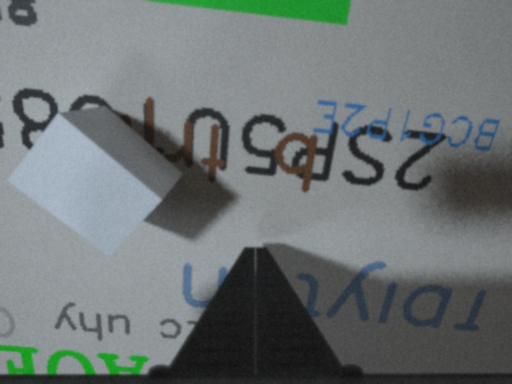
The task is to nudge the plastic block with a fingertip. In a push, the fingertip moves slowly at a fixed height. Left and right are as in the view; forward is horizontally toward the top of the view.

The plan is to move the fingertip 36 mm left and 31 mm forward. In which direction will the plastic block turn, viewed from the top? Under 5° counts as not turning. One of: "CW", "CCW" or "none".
CCW

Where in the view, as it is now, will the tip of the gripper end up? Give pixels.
[143, 169]

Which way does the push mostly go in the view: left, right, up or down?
left
